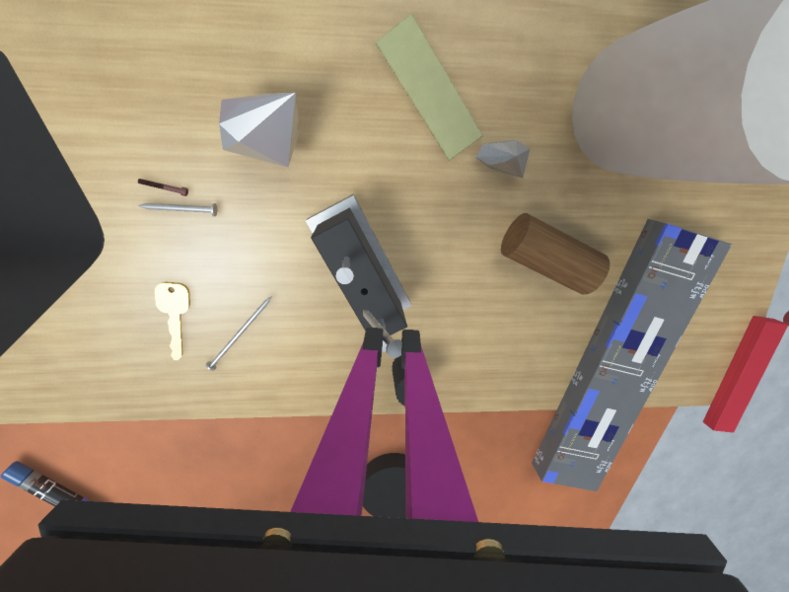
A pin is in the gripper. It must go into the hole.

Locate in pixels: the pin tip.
(363, 310)

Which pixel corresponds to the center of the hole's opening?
(364, 291)

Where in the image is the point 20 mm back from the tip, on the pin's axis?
(377, 327)

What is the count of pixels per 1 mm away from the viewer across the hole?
1.9

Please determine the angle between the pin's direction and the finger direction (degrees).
23

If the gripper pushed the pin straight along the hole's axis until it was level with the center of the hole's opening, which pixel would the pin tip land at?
(362, 297)

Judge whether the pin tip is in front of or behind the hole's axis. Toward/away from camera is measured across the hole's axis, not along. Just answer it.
Behind

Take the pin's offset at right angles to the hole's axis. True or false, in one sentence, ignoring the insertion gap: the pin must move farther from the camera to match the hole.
False, it must not move farther from the camera.

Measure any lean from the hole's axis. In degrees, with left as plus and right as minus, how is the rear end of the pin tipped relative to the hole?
-17°

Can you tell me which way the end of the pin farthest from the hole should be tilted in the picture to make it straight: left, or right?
Left

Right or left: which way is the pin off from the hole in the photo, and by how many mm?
Left, 1 mm

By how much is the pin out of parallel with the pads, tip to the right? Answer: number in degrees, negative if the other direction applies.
-23
